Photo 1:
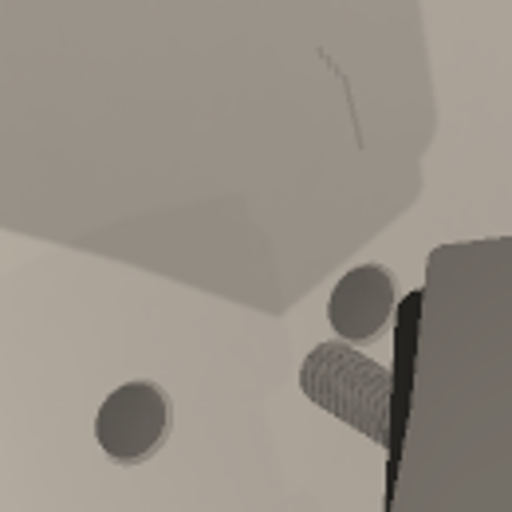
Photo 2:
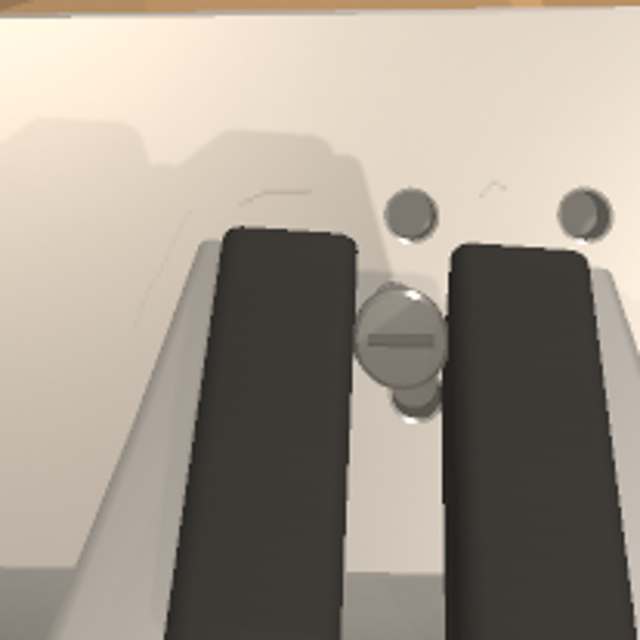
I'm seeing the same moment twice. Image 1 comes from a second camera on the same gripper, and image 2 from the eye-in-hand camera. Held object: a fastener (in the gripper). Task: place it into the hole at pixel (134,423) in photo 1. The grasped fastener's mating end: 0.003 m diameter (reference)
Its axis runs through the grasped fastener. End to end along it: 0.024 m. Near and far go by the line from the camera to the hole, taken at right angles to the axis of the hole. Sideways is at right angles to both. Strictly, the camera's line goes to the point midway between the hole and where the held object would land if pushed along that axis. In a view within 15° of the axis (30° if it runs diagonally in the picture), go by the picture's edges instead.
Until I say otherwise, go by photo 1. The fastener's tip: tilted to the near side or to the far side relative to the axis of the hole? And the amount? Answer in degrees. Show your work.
If it were straight, the fastener would be seen about 38° from end-on
It's seen about 37° from end-on
Its back end leans 38 - 37 = 1° to the near side, so its tip points to the far side
So: 1 deg to the far side
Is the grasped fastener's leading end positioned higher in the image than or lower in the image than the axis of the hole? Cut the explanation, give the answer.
Higher
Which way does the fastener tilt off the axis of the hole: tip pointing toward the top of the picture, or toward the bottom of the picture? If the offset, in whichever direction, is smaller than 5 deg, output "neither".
neither
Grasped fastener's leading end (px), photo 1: (326, 371)
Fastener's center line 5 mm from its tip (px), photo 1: (385, 407)
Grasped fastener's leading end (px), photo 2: (394, 302)
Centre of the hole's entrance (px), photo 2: (416, 394)
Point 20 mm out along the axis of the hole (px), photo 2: (426, 431)
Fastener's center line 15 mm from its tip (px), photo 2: (398, 324)
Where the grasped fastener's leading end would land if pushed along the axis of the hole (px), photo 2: (392, 296)
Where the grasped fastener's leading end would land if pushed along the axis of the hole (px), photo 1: (253, 328)
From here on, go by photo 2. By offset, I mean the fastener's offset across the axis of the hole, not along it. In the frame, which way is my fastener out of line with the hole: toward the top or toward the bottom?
top
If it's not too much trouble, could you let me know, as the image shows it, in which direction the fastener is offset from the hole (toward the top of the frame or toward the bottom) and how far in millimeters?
Toward the top of the frame, 7.0 mm
